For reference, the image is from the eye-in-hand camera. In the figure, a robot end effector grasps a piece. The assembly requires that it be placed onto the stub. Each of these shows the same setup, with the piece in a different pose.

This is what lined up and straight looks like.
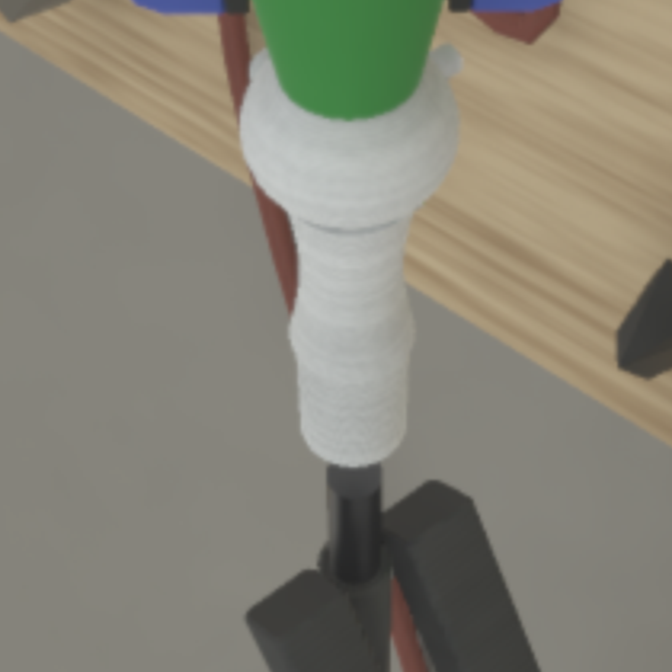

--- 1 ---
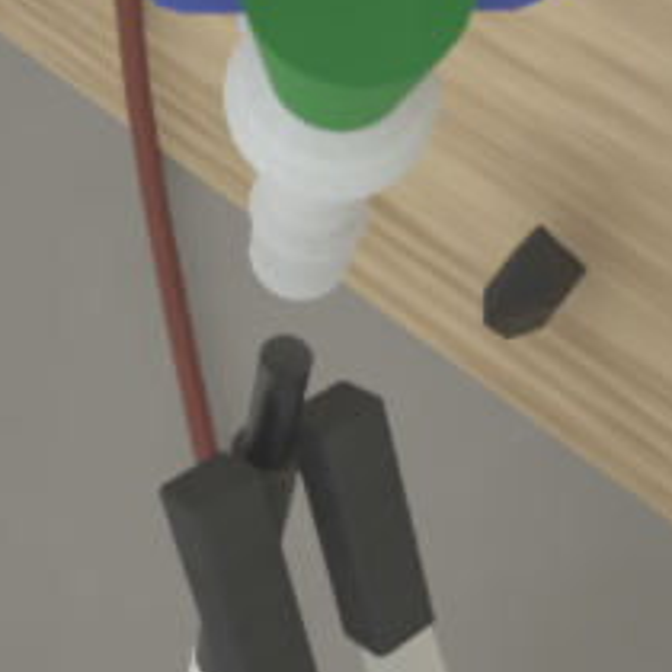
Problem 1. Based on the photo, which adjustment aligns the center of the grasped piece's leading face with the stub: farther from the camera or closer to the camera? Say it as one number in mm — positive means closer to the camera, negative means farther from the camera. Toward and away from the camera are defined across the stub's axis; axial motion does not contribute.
4.8
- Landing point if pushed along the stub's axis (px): (285, 321)
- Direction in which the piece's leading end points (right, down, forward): [-0.11, 0.24, 0.96]

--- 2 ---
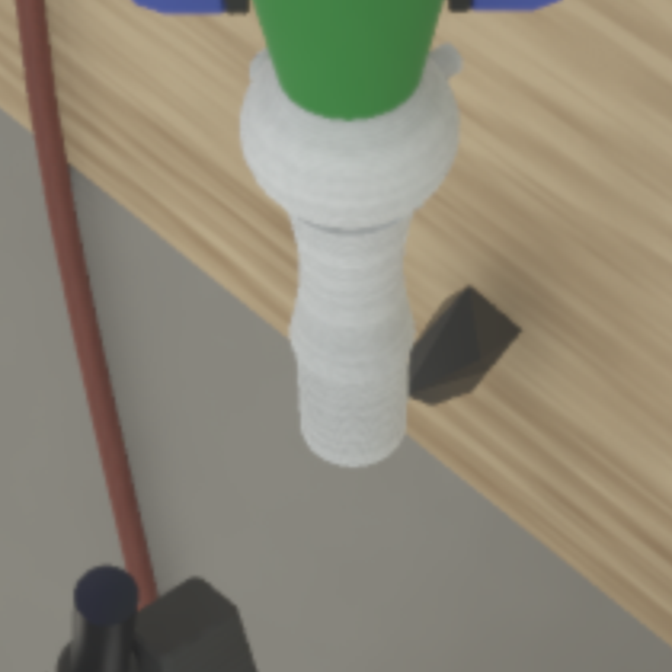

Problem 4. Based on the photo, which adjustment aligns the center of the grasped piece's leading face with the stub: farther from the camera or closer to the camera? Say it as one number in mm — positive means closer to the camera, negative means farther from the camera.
23.6
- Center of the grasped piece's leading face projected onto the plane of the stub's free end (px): (350, 431)
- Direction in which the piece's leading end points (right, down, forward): [-0.01, 0.59, 0.81]

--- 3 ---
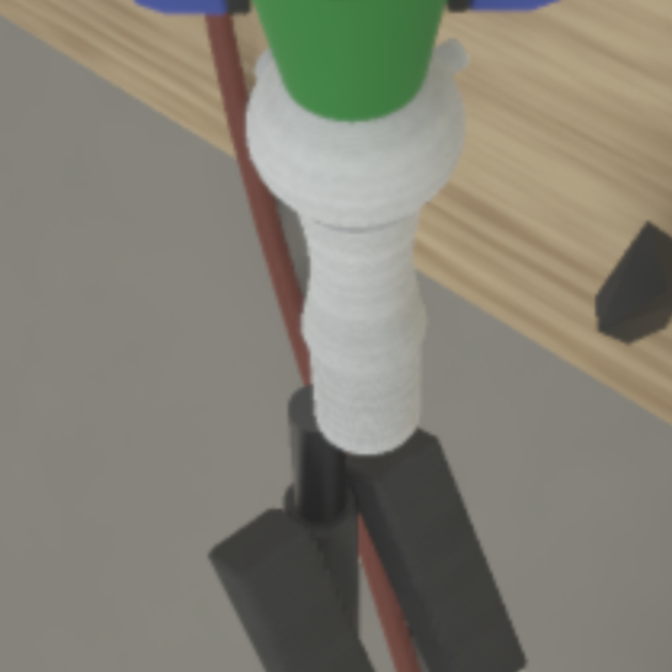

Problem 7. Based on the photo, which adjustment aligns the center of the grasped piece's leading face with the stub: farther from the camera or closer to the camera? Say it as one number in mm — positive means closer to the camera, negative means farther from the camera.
-4.1
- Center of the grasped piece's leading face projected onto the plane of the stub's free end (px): (368, 438)
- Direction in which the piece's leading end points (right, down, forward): [0.02, 0.56, 0.83]
